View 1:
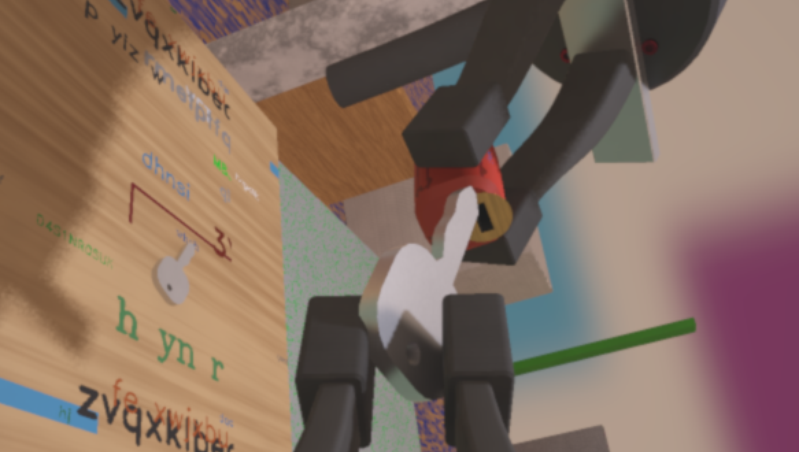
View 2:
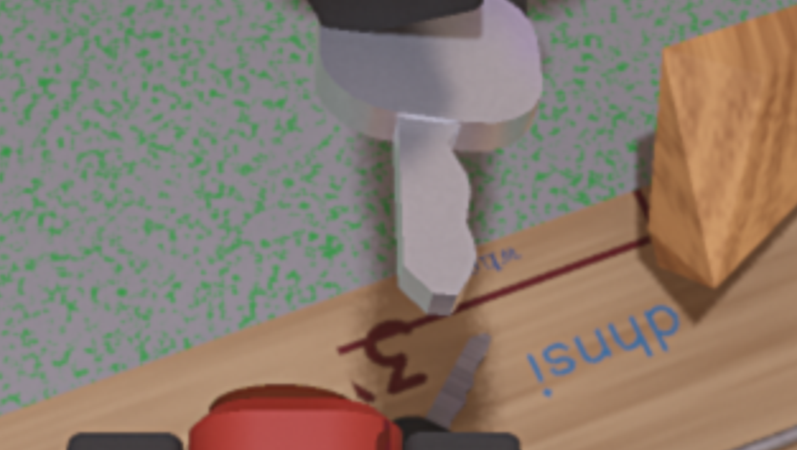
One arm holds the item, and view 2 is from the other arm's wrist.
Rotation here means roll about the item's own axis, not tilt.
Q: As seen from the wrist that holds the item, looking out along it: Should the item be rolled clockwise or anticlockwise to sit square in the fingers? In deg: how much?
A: Clockwise, 30°
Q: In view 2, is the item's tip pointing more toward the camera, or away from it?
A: Toward
